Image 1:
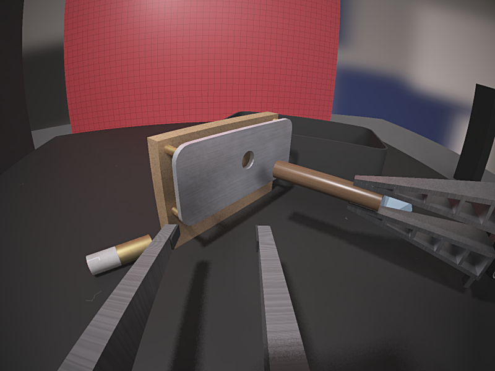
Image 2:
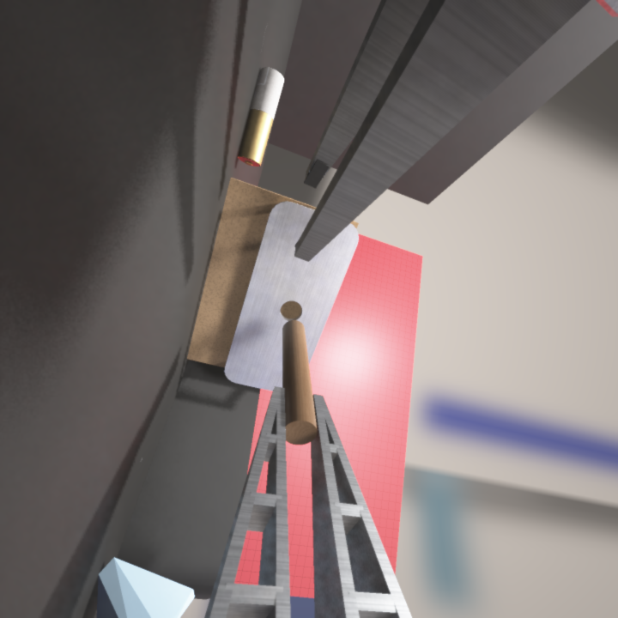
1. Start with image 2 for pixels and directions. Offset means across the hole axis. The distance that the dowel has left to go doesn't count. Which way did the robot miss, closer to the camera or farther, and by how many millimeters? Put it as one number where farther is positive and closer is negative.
+1 mm
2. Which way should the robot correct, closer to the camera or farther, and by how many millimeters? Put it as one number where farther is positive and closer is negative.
-1 mm
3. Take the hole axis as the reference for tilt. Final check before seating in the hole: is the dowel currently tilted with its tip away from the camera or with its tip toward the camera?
It is tilted with its tip 5° toward the camera.
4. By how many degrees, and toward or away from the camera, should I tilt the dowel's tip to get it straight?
5 degrees, away from the camera.
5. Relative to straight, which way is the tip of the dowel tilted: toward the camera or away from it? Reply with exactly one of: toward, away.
toward
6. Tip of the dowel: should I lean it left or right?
Left.
